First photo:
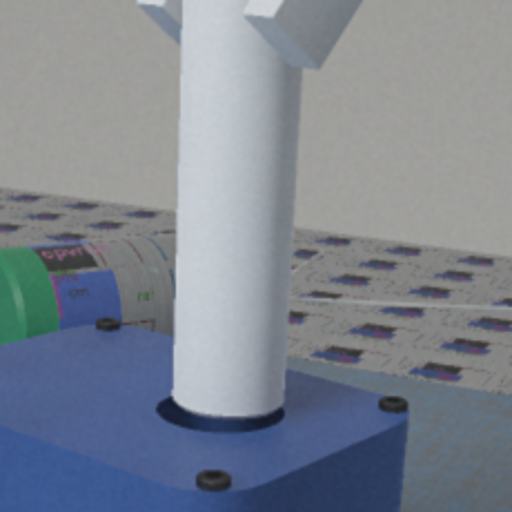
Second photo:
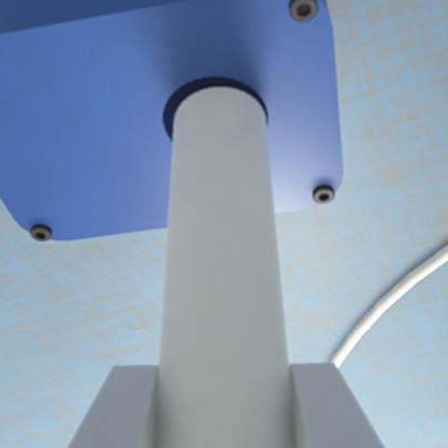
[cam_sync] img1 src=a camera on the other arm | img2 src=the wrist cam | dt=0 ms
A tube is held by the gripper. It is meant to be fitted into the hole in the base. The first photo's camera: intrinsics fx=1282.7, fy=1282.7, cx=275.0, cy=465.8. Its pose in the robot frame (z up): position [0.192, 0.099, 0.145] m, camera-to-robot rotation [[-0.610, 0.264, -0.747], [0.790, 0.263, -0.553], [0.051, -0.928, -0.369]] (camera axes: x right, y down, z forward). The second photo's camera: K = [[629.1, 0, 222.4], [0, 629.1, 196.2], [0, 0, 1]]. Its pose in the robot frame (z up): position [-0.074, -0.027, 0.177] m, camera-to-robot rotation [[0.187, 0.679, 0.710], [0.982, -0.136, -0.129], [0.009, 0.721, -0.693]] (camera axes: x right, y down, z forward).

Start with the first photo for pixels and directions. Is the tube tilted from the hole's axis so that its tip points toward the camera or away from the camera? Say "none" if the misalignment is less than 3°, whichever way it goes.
none
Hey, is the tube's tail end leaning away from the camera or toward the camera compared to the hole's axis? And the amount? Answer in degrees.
0°
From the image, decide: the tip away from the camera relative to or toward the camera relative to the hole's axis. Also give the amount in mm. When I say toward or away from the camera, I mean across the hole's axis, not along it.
toward, 0.2 mm
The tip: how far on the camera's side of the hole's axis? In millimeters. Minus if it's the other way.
+0.2
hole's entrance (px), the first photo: (220, 410)
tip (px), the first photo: (228, 402)
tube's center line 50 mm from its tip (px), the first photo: (239, 128)
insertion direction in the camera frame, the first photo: [-0.05, 0.93, 0.37]
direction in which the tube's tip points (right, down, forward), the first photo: [-0.05, 0.93, 0.37]
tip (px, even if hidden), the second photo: (220, 122)
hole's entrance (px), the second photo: (215, 120)
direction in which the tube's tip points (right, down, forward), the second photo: [-0.01, -0.72, 0.69]
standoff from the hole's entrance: 1.7 mm
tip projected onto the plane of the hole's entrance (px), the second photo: (220, 117)
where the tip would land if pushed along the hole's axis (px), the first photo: (227, 411)
